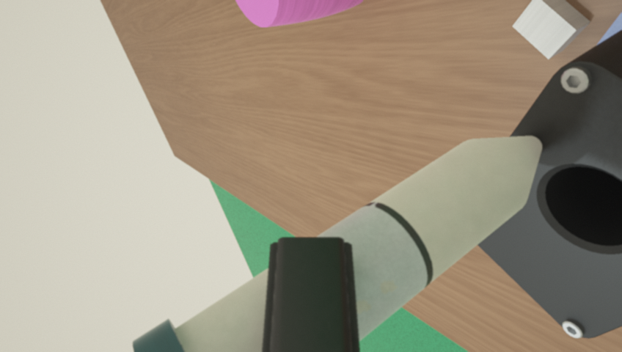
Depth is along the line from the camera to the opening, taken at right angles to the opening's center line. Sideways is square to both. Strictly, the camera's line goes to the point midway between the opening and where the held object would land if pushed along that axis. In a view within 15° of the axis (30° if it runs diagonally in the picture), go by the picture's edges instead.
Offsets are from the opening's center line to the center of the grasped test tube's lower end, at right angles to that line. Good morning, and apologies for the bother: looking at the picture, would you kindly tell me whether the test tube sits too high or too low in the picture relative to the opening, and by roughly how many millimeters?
Too high, by 23.1 mm
